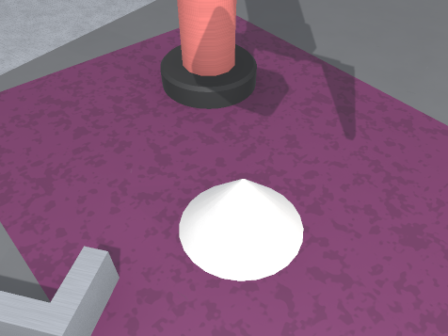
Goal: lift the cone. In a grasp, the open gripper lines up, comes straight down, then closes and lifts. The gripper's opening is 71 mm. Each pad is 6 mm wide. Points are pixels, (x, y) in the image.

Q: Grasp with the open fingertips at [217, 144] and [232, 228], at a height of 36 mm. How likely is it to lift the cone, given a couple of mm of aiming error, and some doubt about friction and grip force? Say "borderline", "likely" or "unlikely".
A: unlikely
